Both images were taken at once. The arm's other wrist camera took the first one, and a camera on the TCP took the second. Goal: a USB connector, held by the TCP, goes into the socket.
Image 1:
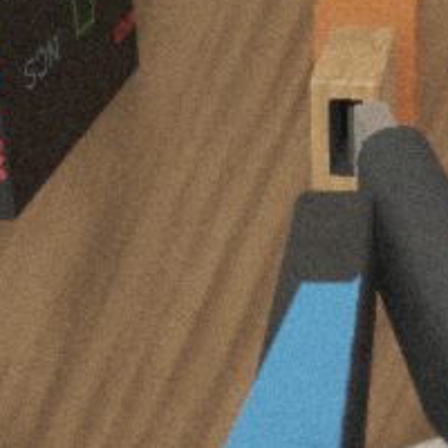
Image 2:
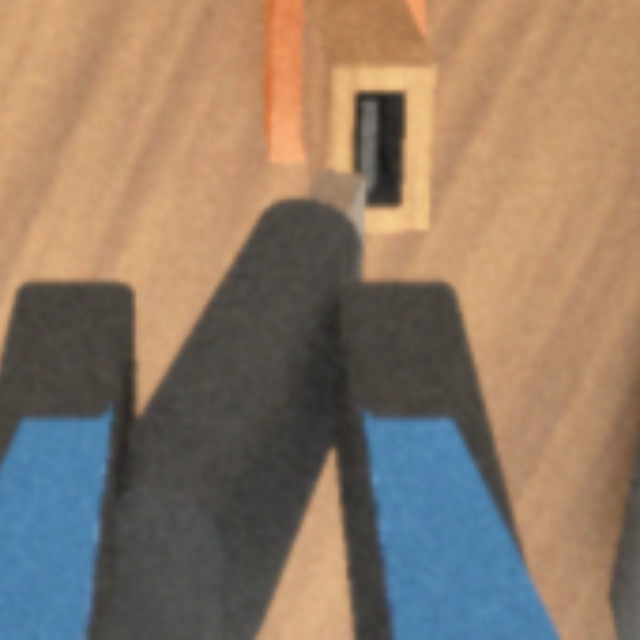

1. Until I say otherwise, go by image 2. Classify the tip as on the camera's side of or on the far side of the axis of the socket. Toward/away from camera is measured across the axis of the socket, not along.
far side
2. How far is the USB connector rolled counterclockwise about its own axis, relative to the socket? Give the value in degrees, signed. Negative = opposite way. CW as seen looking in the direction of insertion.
+1
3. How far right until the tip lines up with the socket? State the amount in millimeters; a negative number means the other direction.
+5.5
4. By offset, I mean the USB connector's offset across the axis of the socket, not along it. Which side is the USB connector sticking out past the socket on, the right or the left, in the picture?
left
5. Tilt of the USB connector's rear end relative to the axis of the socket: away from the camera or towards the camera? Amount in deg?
towards, 9°
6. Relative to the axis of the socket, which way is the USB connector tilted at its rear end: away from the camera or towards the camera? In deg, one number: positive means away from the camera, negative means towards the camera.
-9
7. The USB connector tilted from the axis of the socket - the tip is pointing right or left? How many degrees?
right, 20°
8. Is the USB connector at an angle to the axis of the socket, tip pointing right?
yes
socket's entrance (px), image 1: [345, 138]
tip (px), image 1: [369, 140]
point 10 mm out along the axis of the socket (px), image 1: [335, 174]
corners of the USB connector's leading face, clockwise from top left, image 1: [353, 104], [385, 99], [385, 175], [354, 180]
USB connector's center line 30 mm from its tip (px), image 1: [434, 279]
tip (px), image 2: [341, 230]
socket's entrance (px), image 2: [378, 150]
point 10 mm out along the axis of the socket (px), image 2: [396, 203]
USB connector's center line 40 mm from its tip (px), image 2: [205, 509]
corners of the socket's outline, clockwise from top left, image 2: [354, 90], [407, 89], [402, 208], [350, 209]
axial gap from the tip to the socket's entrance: 7.5 mm
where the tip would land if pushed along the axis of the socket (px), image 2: [331, 189]
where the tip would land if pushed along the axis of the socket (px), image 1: [376, 114]
